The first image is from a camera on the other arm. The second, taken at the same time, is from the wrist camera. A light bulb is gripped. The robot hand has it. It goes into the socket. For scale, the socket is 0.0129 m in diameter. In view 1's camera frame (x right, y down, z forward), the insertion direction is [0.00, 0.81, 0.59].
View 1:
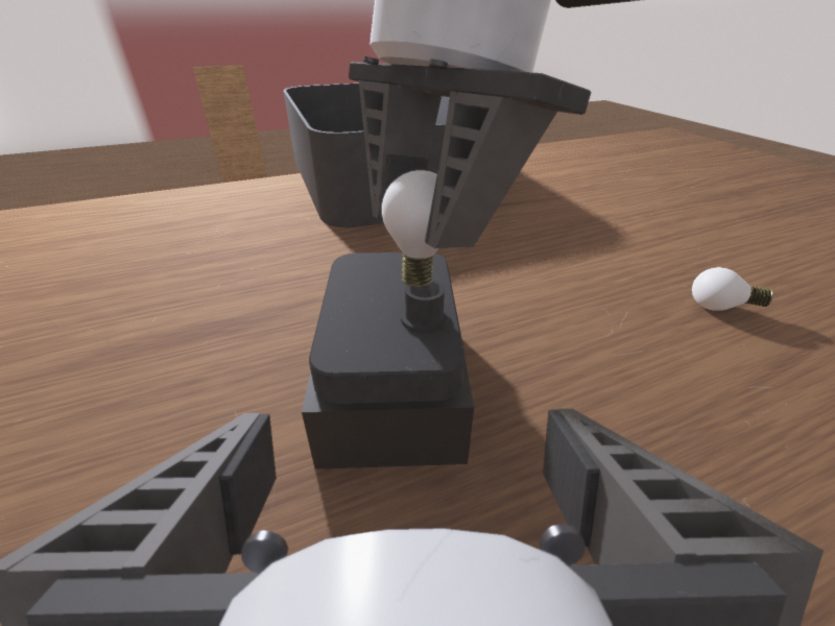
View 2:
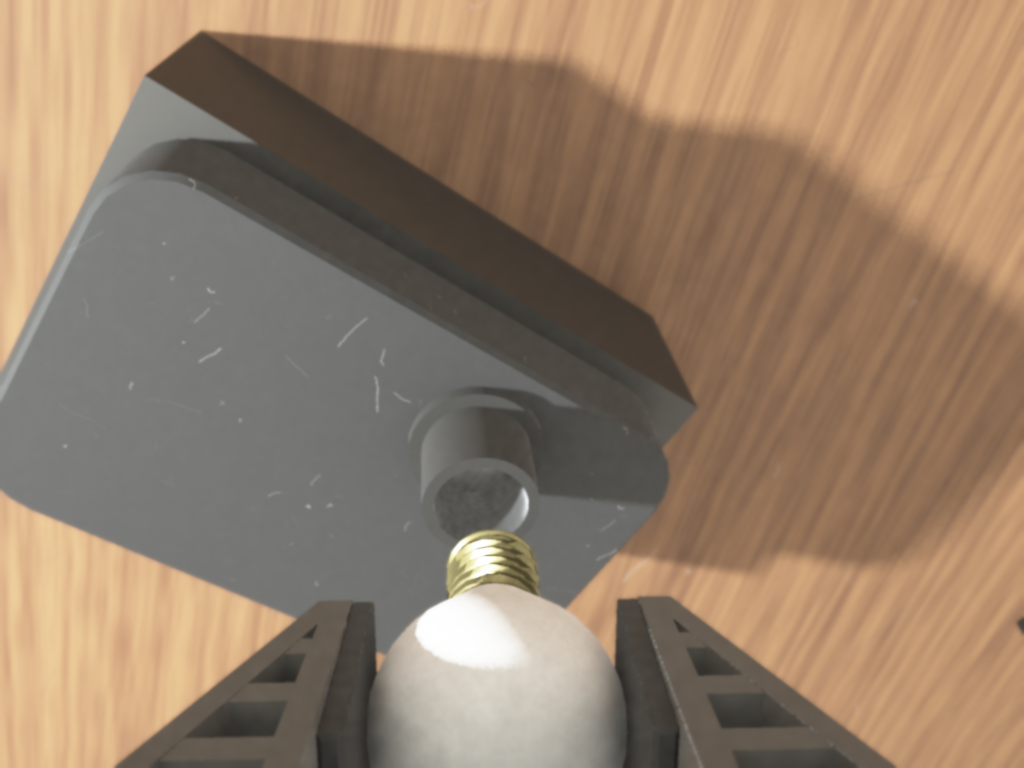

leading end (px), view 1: (416, 280)
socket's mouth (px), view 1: (424, 288)
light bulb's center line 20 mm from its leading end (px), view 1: (419, 231)
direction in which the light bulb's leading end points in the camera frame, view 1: [-0.05, 0.86, 0.51]
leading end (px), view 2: (492, 564)
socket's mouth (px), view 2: (481, 506)
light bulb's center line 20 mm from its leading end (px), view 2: (495, 670)
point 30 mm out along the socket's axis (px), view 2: (496, 678)
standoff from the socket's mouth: 6 mm
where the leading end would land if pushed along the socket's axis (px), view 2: (489, 534)
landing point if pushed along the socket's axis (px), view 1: (416, 293)
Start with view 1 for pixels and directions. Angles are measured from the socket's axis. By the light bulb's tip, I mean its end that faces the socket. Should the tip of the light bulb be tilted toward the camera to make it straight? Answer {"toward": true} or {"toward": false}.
{"toward": false}
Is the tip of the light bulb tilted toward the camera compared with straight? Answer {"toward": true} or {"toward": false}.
{"toward": true}
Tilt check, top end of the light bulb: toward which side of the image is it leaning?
Right
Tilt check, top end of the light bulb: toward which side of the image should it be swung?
Left
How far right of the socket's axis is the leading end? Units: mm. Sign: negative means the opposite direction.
-3
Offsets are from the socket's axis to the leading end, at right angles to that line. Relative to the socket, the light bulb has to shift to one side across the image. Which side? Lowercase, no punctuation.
right
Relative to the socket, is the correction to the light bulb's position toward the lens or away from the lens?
Away from the lens
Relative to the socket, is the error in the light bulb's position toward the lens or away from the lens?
Toward the lens
